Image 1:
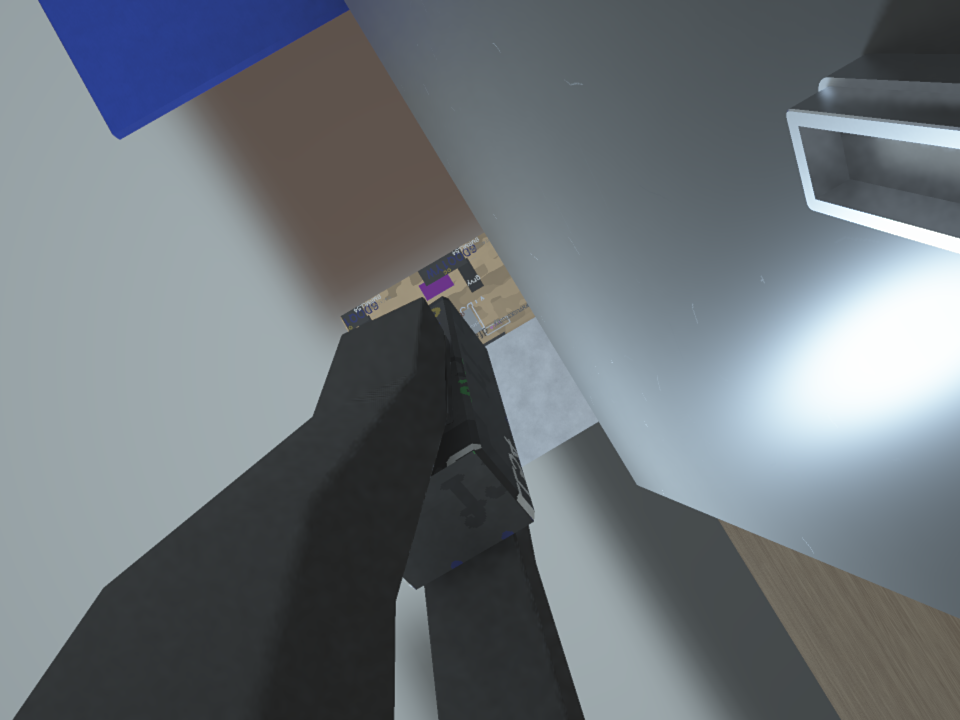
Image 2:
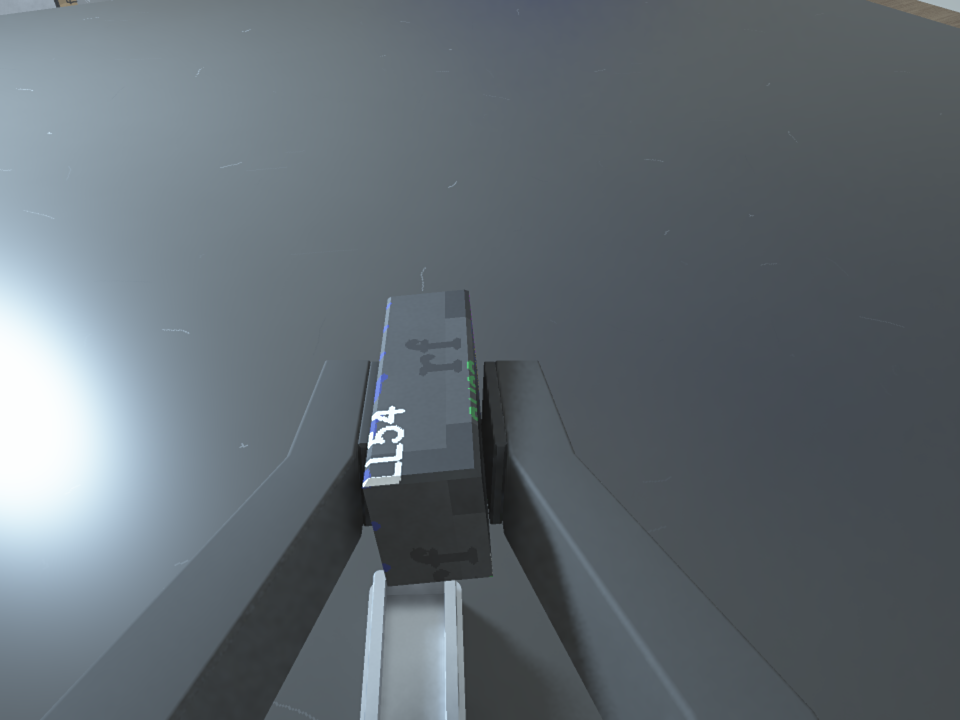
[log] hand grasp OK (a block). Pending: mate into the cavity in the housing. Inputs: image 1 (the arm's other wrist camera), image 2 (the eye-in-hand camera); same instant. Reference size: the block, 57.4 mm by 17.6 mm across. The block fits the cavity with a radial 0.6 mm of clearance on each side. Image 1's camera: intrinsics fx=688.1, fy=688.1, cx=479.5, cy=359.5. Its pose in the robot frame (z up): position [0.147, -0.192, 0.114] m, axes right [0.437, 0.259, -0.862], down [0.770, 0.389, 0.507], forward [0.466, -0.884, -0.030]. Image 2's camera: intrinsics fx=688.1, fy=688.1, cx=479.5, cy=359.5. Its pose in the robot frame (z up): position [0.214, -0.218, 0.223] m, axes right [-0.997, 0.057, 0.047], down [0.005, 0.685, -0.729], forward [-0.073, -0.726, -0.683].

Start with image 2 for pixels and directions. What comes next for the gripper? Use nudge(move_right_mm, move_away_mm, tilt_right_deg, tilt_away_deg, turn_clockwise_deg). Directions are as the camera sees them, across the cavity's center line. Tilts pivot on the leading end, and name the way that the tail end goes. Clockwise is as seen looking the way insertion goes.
nudge(-7.4, -3.0, 7, -9, 0)
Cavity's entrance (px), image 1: (909, 185)
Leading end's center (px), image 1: (484, 388)
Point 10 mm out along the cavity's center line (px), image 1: (866, 211)
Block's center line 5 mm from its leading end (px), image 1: (463, 401)
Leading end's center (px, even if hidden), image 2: (441, 467)
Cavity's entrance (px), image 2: (412, 672)
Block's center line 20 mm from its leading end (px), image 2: (428, 387)
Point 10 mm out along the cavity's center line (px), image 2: (412, 657)
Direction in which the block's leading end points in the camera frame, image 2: [0.09, 0.82, 0.56]
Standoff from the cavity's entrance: 90.8 mm
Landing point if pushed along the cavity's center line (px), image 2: (438, 660)
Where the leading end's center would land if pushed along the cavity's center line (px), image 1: (891, 148)
